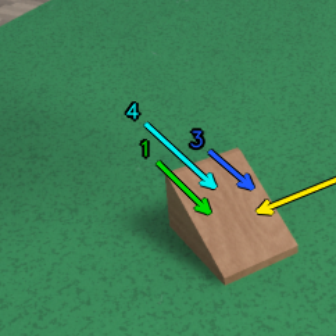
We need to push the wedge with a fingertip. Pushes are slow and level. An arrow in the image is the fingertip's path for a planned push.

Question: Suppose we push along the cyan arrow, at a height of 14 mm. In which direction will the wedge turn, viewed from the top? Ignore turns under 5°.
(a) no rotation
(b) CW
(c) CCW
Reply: a
